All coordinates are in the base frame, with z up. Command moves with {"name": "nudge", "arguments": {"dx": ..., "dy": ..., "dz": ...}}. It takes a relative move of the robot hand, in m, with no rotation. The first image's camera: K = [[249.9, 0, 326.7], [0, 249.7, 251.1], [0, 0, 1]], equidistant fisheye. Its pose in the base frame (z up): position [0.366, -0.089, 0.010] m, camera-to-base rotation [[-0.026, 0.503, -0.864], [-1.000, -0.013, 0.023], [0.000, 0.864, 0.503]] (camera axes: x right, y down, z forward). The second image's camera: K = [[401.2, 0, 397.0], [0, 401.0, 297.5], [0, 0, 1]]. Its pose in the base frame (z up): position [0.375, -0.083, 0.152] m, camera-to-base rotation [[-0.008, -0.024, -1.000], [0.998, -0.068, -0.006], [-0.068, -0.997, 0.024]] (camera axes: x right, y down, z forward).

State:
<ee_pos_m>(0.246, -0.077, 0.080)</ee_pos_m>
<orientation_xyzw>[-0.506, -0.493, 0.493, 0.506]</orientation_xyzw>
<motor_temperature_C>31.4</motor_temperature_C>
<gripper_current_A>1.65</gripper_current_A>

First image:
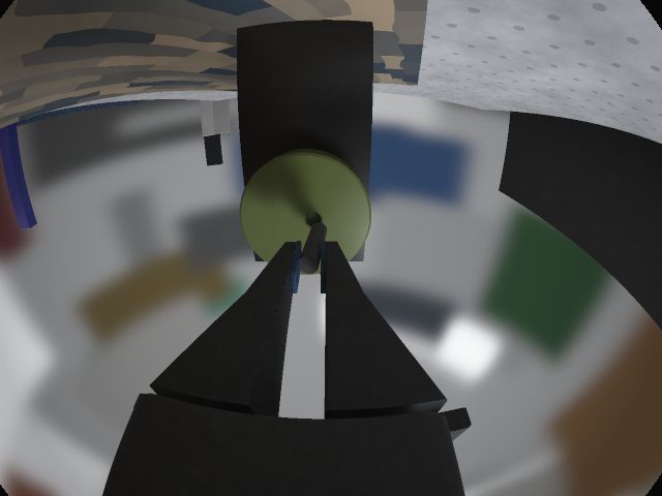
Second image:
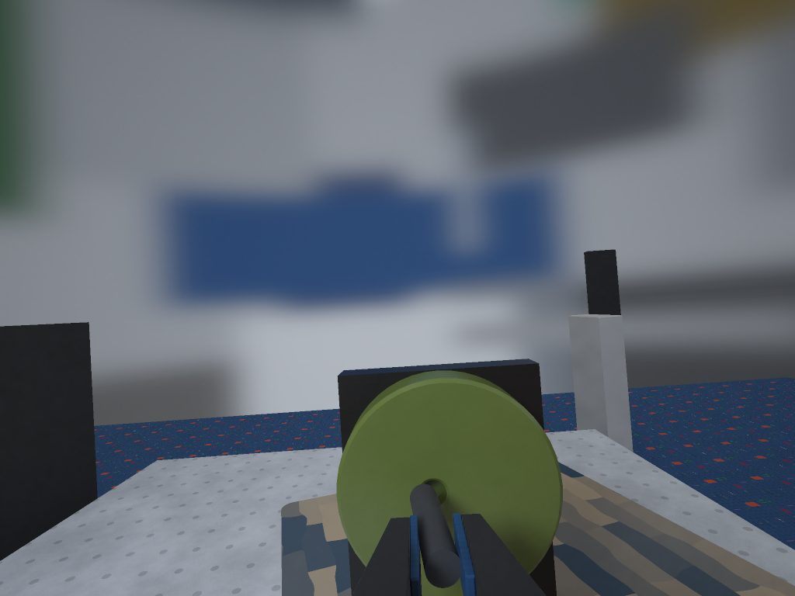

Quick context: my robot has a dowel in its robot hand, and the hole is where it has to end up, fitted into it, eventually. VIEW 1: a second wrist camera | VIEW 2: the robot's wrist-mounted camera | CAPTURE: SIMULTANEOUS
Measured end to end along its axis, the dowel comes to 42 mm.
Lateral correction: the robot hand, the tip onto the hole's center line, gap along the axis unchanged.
{"name": "nudge", "arguments": {"dx": 0.000, "dy": 0.004, "dz": -0.003}}
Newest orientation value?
[-0.506, -0.493, 0.493, 0.506]
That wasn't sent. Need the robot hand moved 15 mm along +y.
{"name": "nudge", "arguments": {"dx": 0.000, "dy": 0.015, "dz": 0.000}}
